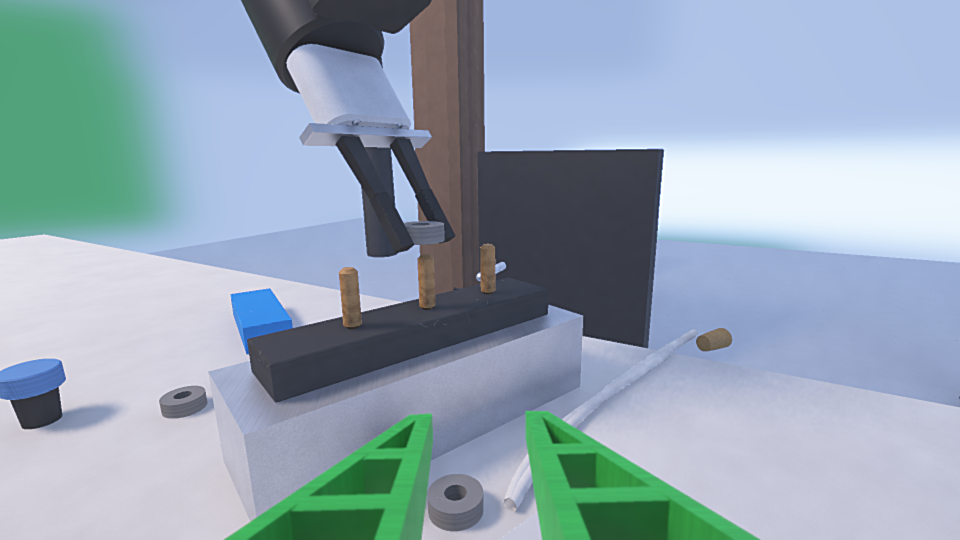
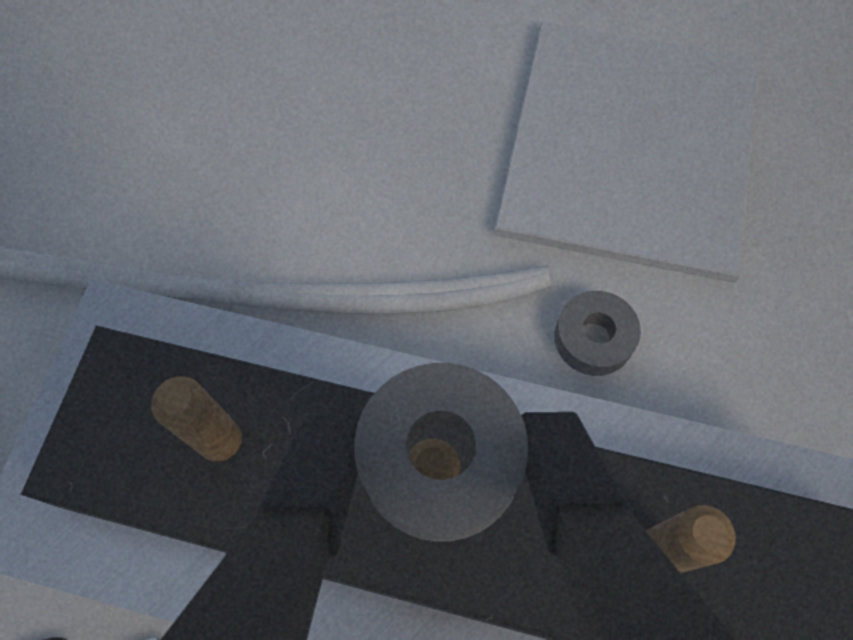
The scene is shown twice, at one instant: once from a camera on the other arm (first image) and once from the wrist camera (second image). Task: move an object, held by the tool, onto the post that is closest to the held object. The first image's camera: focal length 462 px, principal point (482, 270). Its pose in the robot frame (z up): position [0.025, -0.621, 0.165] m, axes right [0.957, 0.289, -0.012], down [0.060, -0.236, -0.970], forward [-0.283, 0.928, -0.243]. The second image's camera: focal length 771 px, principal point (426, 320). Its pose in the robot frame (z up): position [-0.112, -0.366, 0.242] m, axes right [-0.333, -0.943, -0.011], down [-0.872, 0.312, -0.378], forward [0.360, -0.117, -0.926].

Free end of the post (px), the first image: (425, 255)
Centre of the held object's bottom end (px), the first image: (421, 240)
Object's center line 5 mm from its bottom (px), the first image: (421, 232)
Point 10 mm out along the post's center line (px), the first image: (424, 238)
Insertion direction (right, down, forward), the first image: [0.01, 0.97, 0.24]
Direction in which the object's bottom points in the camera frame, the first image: [0.01, 0.97, 0.24]
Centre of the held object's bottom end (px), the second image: (441, 458)
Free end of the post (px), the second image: (432, 463)
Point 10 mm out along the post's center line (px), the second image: (432, 450)
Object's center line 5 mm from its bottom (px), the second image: (441, 451)
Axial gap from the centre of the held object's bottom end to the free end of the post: 8.6 mm
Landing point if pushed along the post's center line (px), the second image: (440, 468)
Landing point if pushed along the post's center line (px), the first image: (422, 255)
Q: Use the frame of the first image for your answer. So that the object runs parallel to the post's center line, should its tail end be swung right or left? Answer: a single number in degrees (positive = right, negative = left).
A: 0
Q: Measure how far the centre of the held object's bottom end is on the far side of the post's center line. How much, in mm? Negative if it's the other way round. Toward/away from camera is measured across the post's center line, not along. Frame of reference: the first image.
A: -0.4
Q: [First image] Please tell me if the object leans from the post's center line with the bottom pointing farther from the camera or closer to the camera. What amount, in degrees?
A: 0 deg
